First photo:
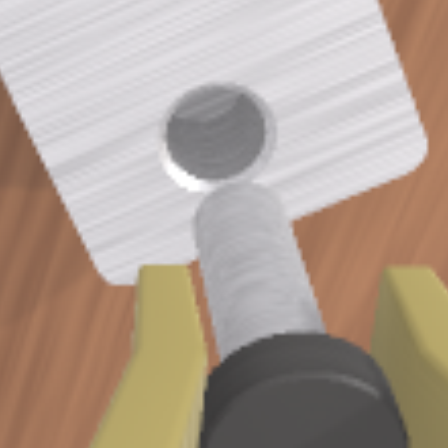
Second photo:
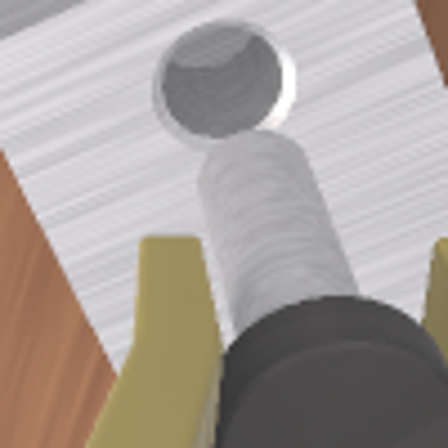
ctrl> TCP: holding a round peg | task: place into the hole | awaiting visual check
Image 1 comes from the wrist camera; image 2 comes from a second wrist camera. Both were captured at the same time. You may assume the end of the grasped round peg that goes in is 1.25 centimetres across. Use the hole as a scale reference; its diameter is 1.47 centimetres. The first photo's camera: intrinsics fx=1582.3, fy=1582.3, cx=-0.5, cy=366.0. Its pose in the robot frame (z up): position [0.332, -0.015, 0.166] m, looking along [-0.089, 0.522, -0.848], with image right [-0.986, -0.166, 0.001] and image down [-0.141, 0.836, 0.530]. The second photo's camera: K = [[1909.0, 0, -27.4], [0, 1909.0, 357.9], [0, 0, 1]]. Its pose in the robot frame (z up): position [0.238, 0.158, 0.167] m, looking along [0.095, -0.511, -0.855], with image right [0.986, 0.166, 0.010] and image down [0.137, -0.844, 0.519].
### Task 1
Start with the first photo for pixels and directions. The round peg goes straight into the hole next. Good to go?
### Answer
Yes. It's lined up and straight, so push it straight in.
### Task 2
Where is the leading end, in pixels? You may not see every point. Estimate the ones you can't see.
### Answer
[238, 219]
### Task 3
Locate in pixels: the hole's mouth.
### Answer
[216, 139]
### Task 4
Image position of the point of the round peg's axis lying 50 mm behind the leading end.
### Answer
[296, 435]
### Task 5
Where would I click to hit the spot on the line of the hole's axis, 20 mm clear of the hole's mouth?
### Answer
[234, 199]
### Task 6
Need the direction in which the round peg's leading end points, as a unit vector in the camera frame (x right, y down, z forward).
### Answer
[0.00, -0.54, 0.84]
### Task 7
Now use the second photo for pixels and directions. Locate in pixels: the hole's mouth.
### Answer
[223, 87]
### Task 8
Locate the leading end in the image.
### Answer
[252, 176]
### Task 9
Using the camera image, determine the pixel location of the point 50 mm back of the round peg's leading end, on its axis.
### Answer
[333, 422]
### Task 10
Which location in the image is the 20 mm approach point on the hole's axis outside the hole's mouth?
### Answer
[245, 158]
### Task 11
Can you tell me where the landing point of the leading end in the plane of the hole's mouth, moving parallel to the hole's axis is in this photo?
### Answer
[224, 85]
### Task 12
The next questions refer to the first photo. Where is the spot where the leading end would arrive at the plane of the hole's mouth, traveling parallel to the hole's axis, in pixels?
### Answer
[216, 141]
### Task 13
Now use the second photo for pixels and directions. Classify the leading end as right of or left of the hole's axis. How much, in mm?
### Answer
Right, 0.2 mm
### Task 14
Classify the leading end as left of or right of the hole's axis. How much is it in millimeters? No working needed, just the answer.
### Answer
Right, 0.2 mm
